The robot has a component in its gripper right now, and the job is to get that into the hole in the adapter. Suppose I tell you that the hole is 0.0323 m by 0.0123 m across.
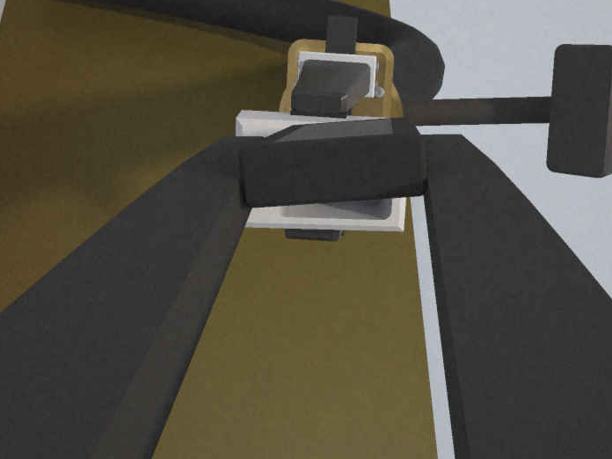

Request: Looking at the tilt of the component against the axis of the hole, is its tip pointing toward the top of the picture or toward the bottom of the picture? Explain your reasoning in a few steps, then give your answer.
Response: Tip at (351, 141)
50 mm back along its center line: (335, 168)
If it were straight, that would be at (377, 185)
The difference has a component of 18.1 px toward the top of the picture
At about 5.8 px/mm, that's 18.1 / 5.8 = 3.1 mm
Its rear end leans asin(3.1 / 50) = 4° that way, so its tip points toward the bottom of the picture
Answer: down
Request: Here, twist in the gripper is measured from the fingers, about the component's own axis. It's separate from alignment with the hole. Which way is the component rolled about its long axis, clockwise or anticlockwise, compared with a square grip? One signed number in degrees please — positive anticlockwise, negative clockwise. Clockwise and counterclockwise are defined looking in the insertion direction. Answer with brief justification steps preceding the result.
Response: Across its tip, its midline runs from (293, 145) to (409, 137)
Square in the fingers, that would run from (293, 142) to (410, 140)
So it's rolled about 3° anticlockwise
Answer: 3
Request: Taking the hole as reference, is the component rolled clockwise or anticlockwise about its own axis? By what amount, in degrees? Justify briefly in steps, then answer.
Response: Across its tip, its midline runs from (293, 145) to (409, 137)
Matched to the hole, that would run from (293, 137) to (409, 145)
So it's rolled about 8° anticlockwise
Answer: 8° anticlockwise
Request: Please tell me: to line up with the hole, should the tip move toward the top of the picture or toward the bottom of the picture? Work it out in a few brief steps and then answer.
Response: Tip at (351, 141), hole at (335, 197)
Gap along the axis ≈ 21.8 mm
Pushed straight in, it lands at (344, 129)
Its miss has a component of 67.5 px toward the top of the picture
Scale that way ≈ 3.53 px/mm
Offset = 67.5 / 3.53 = 19.1 mm
Answer: down
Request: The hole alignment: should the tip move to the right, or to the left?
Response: left
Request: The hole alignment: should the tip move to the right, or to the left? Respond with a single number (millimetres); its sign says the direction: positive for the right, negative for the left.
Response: -2.7
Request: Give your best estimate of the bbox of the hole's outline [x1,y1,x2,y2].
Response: [276, 173, 393, 220]
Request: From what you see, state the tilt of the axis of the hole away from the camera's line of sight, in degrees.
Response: 14
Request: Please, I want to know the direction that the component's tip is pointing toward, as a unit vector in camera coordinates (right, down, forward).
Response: [0.01, -0.10, 1.00]
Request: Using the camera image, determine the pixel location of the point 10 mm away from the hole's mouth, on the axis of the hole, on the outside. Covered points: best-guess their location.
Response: (338, 206)
